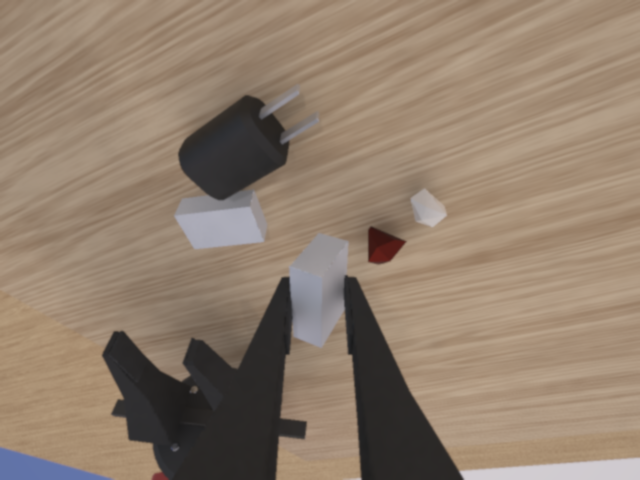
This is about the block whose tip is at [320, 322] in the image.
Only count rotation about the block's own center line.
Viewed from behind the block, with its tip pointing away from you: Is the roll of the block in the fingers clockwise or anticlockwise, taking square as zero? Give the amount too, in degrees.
Clockwise, 26 degrees
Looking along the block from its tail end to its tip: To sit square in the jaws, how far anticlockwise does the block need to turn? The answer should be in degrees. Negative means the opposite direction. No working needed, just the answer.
26
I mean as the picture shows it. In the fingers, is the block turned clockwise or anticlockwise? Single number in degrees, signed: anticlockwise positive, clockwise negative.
-26
